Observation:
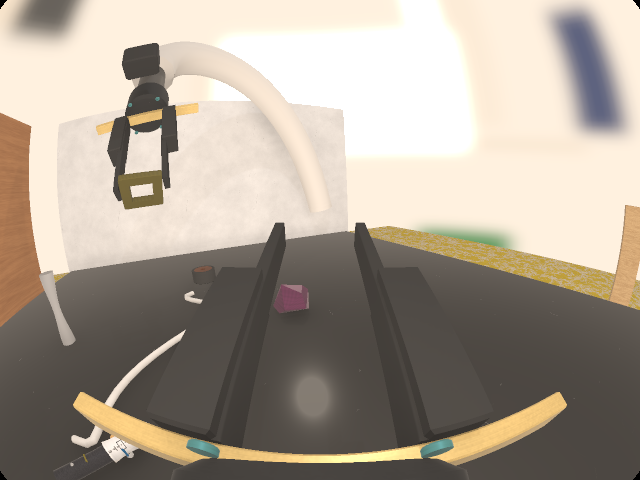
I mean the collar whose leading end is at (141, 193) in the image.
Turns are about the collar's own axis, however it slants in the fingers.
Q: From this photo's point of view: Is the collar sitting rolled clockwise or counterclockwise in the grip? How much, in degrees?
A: clockwise, 9.7 degrees
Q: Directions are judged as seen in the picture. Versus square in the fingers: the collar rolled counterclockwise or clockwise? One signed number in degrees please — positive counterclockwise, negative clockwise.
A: -9.7
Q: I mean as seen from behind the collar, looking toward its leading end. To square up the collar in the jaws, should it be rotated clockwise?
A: yes
